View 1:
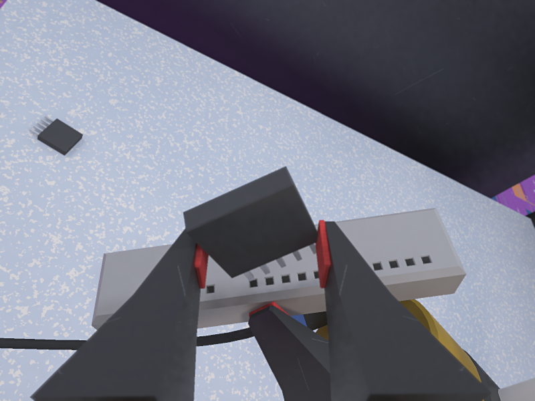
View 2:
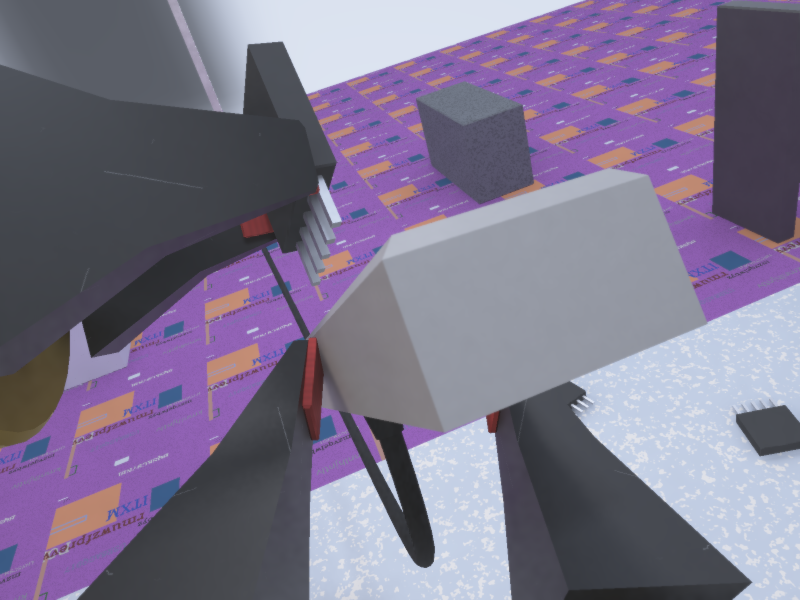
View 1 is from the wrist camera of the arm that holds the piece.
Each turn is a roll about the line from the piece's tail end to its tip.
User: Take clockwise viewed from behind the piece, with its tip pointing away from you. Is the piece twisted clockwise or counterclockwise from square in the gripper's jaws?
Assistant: counterclockwise

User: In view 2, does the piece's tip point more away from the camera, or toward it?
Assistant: toward

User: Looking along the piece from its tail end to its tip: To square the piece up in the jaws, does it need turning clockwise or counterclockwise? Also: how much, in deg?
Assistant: clockwise, 15 degrees

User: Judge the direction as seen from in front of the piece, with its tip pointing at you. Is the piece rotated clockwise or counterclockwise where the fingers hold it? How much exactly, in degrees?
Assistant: clockwise, 15 degrees

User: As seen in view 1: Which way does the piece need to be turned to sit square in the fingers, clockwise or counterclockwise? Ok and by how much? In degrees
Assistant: clockwise, 15 degrees
